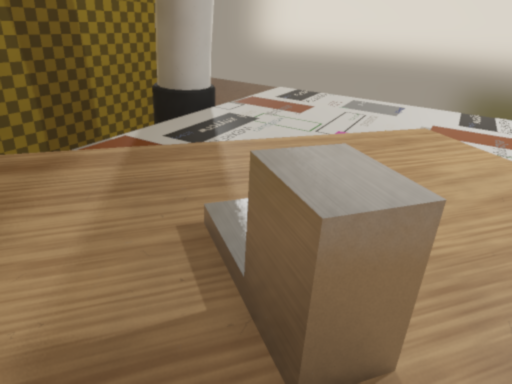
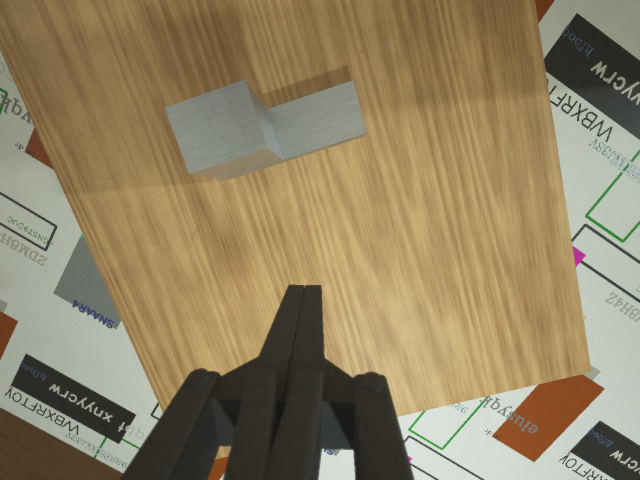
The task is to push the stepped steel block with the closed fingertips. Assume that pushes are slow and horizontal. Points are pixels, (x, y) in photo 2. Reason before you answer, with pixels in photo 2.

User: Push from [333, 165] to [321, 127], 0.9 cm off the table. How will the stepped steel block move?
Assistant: Center of mass: [253, 135]
Looking along the push, its line passes 5.3 cm right of the center of mass.
Pushing on the right turns it counterclockwise.
Answer: It slides, and turns counterclockwise by about 20° (seen from above).
